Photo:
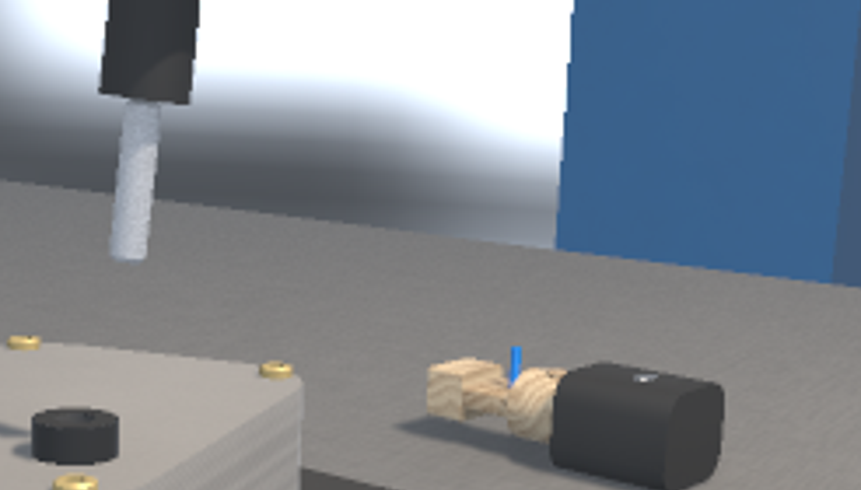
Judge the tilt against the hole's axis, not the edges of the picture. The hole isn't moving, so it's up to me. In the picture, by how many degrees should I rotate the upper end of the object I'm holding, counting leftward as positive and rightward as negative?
5.2°
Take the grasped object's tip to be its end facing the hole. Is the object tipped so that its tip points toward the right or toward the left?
Its tip points toward the left.
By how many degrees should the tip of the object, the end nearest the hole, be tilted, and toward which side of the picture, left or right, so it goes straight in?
5.2° to the right
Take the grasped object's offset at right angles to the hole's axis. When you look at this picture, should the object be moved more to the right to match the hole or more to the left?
left
